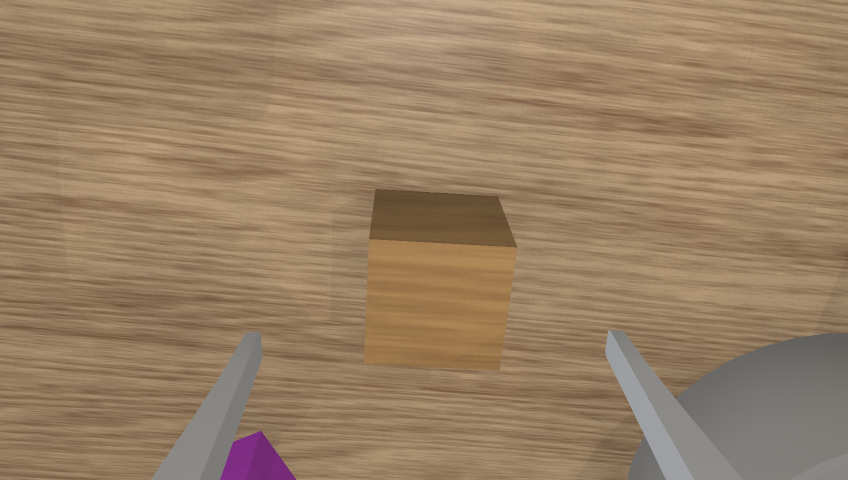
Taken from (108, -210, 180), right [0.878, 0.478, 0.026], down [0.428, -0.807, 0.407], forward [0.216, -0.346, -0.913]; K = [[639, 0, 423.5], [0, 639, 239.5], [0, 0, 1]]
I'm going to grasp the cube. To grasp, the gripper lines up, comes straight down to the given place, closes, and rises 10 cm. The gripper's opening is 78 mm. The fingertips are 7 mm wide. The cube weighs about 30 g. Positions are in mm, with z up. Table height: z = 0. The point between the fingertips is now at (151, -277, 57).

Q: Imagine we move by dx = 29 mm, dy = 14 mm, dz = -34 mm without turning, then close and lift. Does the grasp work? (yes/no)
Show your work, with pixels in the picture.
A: Open fingertips: (406, 277) and (687, 276)
Their height above the table: 23 mm
Way in: a finger hits the cube at (398, 310).
Answer: no

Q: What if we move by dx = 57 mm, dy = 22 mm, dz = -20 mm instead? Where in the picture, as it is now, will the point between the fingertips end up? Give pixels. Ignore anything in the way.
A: (660, 321)

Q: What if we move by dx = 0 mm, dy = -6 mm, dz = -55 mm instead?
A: (418, 257)
